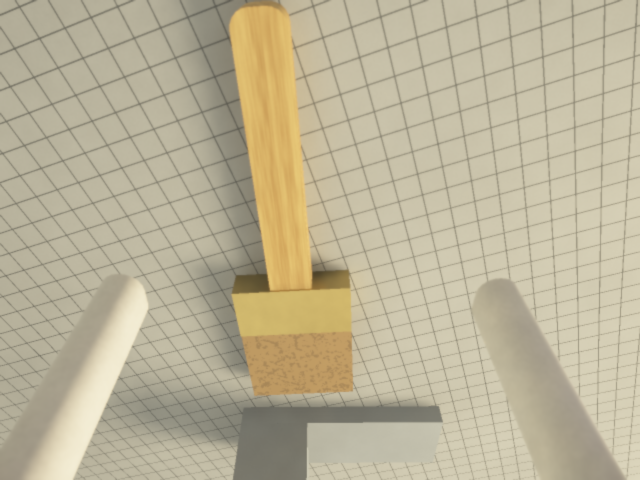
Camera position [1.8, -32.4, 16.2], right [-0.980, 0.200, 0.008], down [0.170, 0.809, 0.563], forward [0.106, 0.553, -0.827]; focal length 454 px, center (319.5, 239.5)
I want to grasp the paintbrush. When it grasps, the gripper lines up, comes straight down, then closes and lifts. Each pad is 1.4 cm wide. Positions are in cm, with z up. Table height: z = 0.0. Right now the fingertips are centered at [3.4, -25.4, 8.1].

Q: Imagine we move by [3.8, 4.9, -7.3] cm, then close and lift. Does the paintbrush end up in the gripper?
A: No.
